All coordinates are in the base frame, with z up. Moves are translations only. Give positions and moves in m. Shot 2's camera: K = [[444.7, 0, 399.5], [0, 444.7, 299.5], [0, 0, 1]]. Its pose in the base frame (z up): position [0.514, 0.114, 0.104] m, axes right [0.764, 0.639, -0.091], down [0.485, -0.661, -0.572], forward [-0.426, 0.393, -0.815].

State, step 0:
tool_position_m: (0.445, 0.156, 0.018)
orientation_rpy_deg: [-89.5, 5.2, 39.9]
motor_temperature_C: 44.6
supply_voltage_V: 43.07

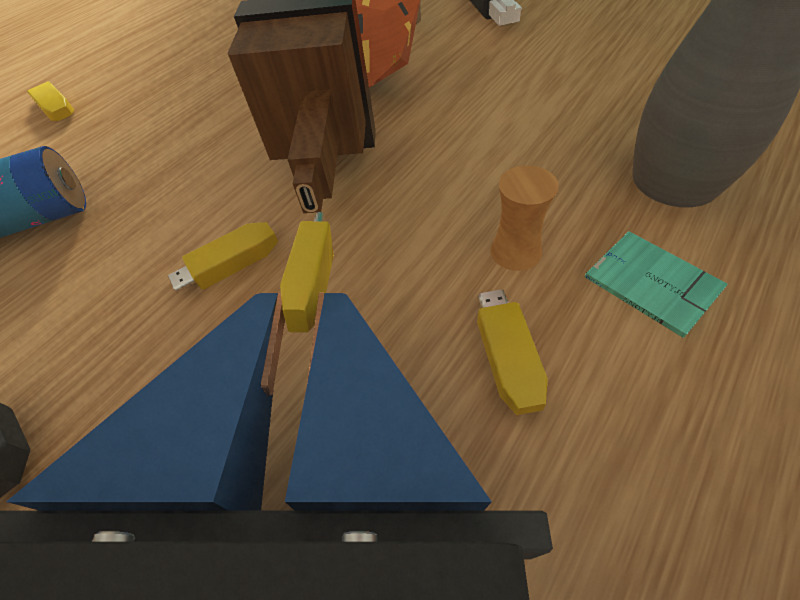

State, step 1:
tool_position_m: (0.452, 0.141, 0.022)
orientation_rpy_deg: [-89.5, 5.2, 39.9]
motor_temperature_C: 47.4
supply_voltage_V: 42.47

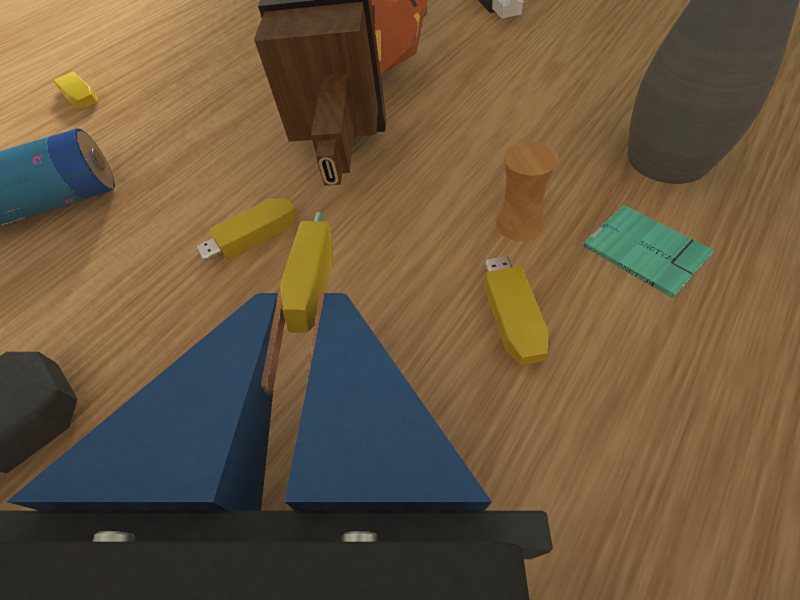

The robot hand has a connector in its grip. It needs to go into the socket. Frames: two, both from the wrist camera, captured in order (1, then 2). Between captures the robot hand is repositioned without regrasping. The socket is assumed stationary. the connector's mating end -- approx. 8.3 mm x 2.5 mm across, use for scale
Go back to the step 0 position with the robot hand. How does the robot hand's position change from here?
(-0.007, 0.015, -0.004)
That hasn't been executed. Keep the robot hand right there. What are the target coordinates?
(0.452, 0.141, 0.022)
